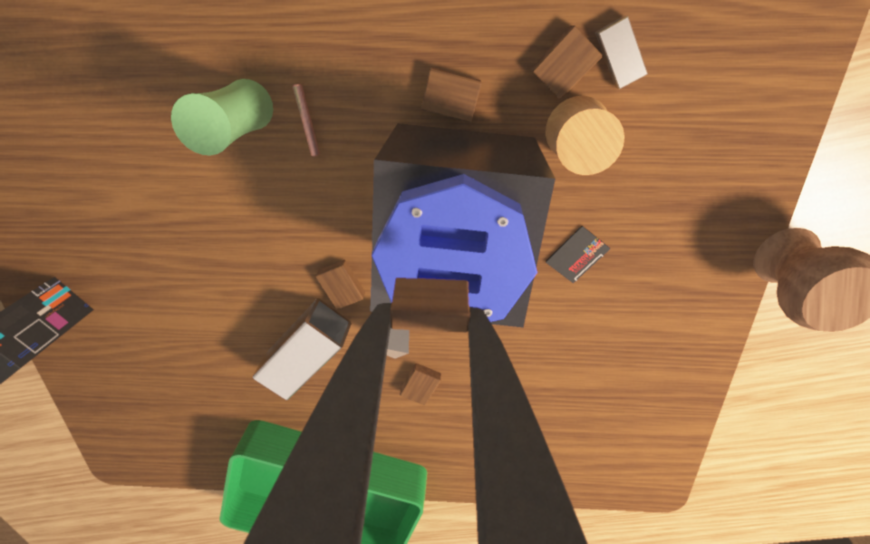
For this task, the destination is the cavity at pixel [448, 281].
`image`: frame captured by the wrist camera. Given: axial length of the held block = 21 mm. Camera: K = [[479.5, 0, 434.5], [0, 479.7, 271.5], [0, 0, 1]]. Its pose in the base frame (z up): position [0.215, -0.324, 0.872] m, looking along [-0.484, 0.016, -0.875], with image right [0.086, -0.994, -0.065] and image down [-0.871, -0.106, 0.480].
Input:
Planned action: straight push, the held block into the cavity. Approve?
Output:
No. Tilt the held block's rear end 3.0 degrees left and 5.8 degrees closer to the camera, pivoting on its leading end. Roll it 2.3 degrees clockwise, as seen from its rear end. Move the held block 6.8 mm right and 10.9 mm farther from the camera. Then slide it straight in.
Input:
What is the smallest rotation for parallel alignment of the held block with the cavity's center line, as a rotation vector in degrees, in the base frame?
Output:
[-3, 6, 0]
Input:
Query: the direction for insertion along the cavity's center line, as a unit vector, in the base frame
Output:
[0.00, 0.00, -1.00]
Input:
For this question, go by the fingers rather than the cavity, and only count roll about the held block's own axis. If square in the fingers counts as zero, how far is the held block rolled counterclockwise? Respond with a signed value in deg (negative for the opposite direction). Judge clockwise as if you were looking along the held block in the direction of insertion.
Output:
0.0
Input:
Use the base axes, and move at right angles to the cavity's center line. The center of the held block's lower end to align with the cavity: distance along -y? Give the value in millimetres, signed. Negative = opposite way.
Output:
6.8
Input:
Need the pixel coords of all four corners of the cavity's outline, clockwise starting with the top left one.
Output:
x=416, y=267, x=482, y=274, x=479, y=294, x=415, y=287
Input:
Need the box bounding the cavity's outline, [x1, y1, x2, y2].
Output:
[415, 267, 482, 294]
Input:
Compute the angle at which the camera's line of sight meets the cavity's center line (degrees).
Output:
29.9 degrees
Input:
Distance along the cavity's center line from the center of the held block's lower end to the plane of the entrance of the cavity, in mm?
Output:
25.2 mm
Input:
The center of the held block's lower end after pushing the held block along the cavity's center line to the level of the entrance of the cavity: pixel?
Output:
x=435, y=257
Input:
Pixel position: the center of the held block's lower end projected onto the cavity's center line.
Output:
x=445, y=312
